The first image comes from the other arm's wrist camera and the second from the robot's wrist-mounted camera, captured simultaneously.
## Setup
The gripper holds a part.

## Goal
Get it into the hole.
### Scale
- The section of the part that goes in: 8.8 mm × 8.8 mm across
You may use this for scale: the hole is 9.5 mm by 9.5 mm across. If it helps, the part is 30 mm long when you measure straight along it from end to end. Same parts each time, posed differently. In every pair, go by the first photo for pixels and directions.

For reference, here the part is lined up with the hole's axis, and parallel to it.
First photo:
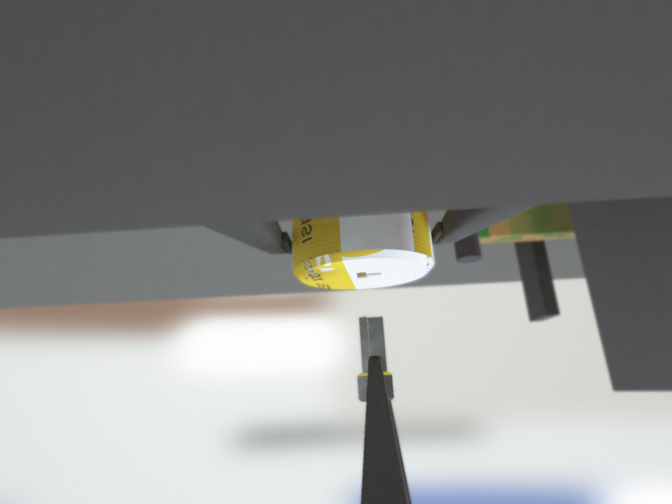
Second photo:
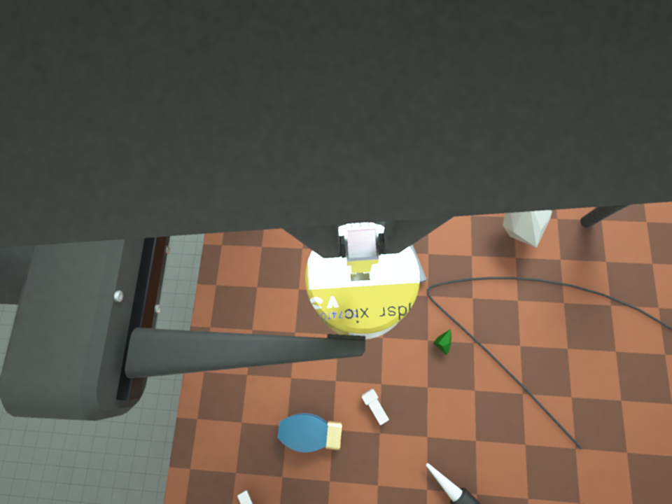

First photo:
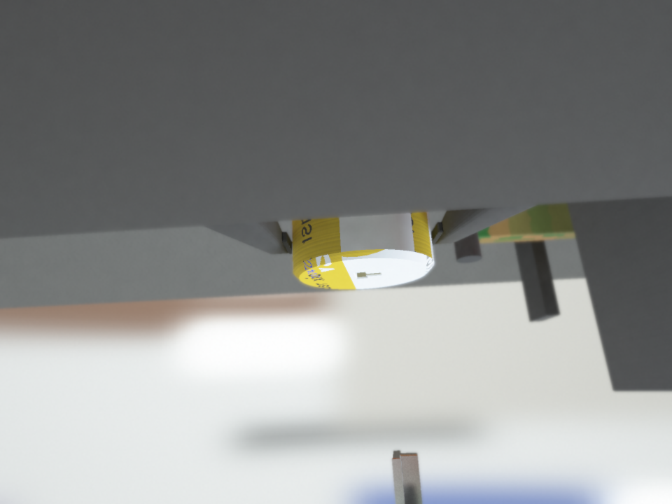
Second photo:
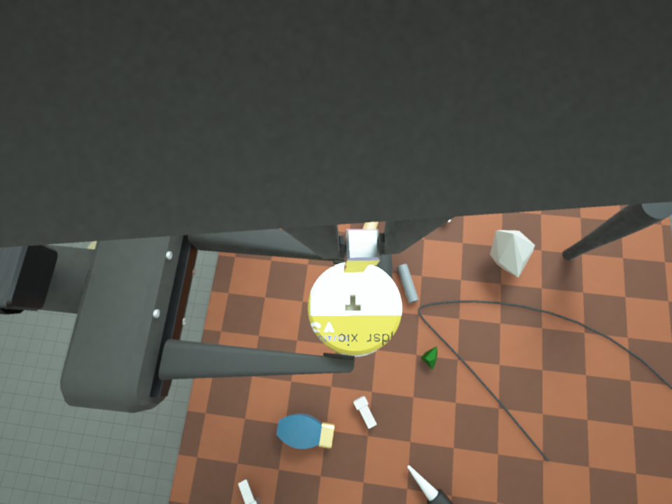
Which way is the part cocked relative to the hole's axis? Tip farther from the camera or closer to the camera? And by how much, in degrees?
7° closer
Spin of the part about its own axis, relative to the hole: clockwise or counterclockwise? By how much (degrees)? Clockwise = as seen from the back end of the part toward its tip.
2° counterclockwise
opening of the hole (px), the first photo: (368, 275)
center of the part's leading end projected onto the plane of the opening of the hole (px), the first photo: (389, 273)

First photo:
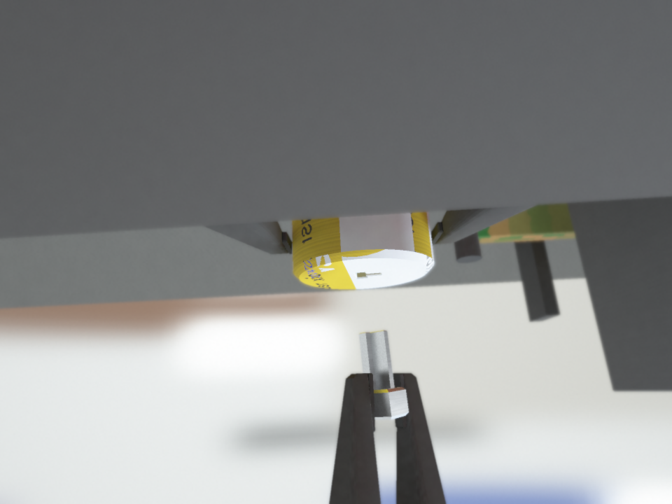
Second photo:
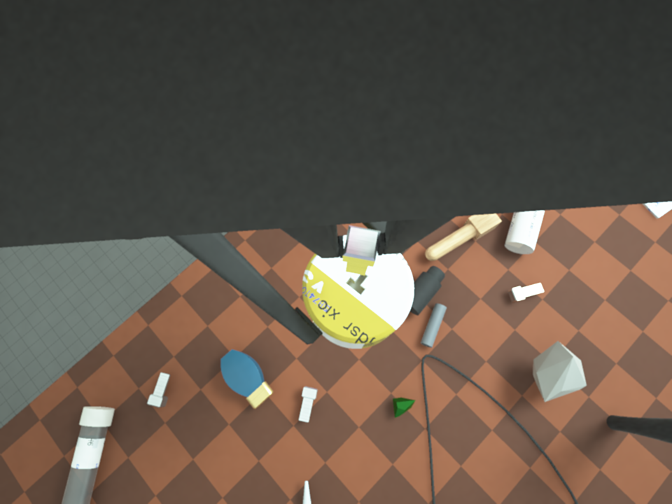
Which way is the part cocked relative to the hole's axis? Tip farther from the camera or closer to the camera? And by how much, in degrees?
0°
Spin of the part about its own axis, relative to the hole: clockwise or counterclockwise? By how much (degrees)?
28° counterclockwise
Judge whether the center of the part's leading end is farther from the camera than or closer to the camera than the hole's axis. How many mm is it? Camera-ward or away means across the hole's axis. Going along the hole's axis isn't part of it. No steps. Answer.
3.1 mm closer
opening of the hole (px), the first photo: (368, 275)
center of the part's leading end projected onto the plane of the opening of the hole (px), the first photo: (370, 272)

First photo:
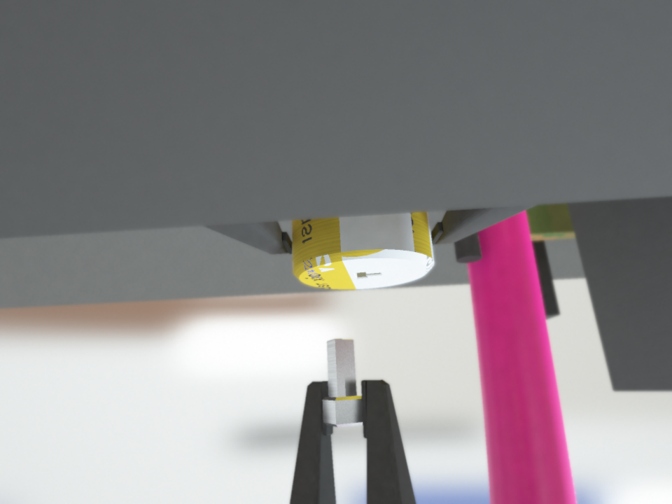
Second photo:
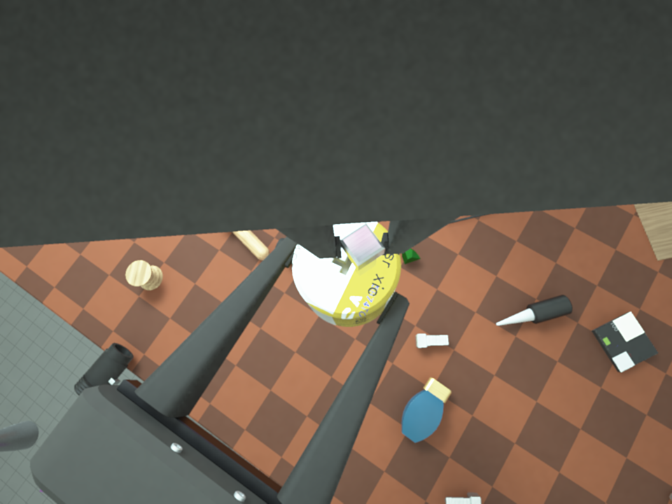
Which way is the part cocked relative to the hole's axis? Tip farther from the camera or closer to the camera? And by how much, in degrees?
0°
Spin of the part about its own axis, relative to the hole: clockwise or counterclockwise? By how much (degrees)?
30° clockwise
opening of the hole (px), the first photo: (368, 275)
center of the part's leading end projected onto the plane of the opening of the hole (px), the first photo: (338, 276)

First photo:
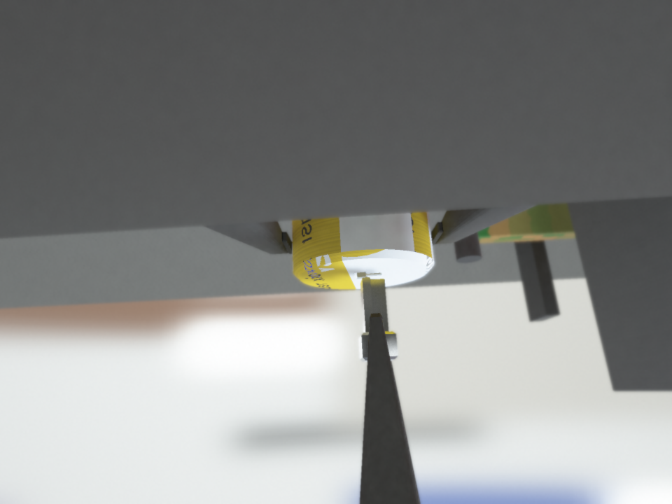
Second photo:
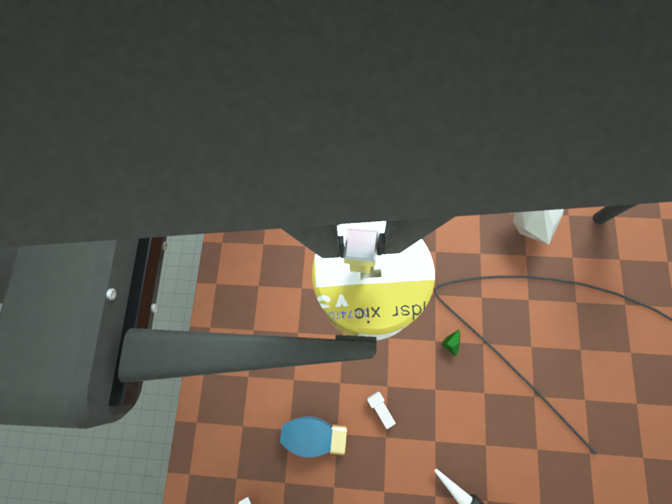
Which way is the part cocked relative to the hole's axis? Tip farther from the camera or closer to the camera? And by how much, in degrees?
1° farther
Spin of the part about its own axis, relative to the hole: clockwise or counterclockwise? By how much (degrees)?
10° clockwise
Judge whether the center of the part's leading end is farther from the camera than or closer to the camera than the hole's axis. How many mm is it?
4.4 mm closer
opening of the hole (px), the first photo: (368, 275)
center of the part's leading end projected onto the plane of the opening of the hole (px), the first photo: (372, 272)
